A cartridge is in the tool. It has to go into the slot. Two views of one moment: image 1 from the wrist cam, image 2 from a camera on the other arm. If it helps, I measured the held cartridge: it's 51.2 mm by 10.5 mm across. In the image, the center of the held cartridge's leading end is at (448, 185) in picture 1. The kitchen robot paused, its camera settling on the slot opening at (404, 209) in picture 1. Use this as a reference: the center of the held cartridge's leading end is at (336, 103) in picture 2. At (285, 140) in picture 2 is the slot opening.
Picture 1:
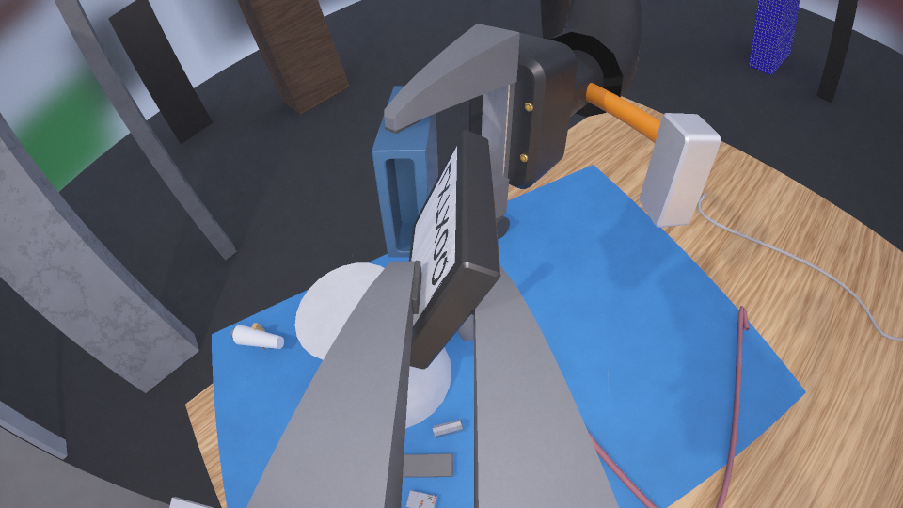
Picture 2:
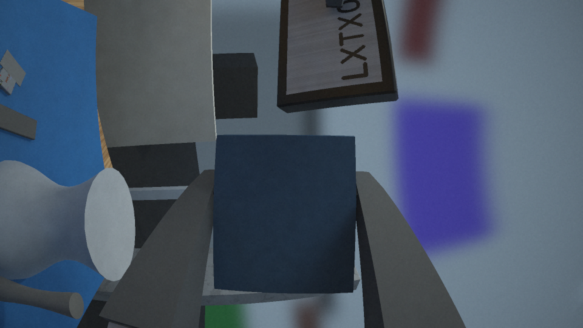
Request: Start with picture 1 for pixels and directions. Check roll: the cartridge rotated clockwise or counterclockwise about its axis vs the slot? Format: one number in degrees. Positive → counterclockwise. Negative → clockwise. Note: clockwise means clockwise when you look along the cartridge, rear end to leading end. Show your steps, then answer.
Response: Across its leading end, its midline runs from (437, 181) to (458, 189)
Matched to the slot, that would run from (436, 185) to (459, 185)
So it's rolled about 25° clockwise
=> -25

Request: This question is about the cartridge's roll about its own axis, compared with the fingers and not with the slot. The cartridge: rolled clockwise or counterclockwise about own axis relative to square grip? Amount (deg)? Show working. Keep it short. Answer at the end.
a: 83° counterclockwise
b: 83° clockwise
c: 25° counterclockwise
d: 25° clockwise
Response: Across its leading end, its midline runs from (437, 181) to (458, 189)
Square in the fingers, that would run from (436, 185) to (459, 185)
So it's rolled about 25° clockwise
=> d

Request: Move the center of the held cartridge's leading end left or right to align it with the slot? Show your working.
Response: Leading end at (448, 185), slot at (404, 209)
Gap along the axis ≈ 11.3 mm
Pushed straight in, it lands at (448, 169)
Its miss has a component of 39.7 px right
Scale that way ≈ 2.34 px/mm
Offset = 39.7 / 2.34 = 17.0 mm
=> left

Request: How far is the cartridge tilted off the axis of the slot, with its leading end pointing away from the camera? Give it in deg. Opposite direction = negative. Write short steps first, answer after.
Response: If it were straight, the cartridge would be seen about 36° from end-on
It's seen about 36° from end-on
Its rear end leans 36 - 36 = 0°
=> 0

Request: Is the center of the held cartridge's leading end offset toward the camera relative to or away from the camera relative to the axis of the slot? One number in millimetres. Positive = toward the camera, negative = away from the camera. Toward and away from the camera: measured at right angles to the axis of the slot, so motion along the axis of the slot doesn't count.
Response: 23.9

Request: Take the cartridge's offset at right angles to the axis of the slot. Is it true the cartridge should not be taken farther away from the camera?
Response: No
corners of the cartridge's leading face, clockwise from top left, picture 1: (464, 130), (486, 139), (434, 231), (415, 225)
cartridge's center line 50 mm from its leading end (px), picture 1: (443, 282)
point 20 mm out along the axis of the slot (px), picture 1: (399, 240)
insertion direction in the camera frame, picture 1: [0.02, -0.70, 0.71]
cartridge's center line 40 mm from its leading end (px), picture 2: (332, 24)
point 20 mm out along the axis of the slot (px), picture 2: (286, 100)
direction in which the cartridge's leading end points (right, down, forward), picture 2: [-0.01, 0.99, -0.13]
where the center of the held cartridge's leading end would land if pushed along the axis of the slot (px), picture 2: (336, 129)
